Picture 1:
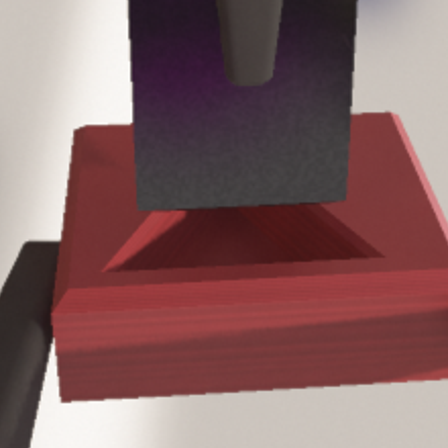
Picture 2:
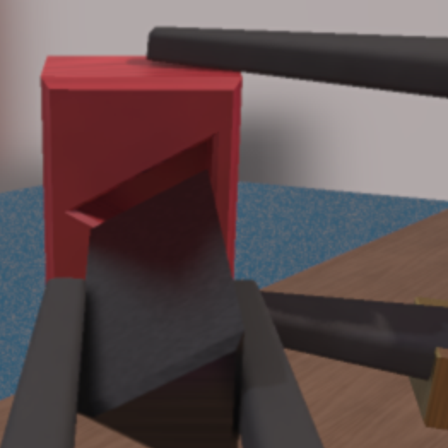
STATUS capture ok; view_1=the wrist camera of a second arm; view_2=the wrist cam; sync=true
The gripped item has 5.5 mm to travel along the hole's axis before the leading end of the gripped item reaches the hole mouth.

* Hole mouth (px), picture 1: (236, 212)
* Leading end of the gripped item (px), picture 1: (236, 177)
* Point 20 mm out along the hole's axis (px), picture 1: (237, 79)
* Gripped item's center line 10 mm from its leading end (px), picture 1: (237, 111)
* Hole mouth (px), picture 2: (165, 212)
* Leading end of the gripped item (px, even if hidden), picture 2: (166, 226)
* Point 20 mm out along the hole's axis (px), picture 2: (170, 267)
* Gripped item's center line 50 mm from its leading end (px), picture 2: (184, 414)
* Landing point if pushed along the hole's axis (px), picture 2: (165, 212)
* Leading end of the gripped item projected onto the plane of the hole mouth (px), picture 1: (236, 212)

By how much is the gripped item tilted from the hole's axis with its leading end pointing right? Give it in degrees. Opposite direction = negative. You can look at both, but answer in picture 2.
0.0

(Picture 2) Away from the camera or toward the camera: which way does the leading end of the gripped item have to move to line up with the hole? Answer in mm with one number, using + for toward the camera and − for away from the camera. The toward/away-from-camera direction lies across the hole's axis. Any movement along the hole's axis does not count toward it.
0.0
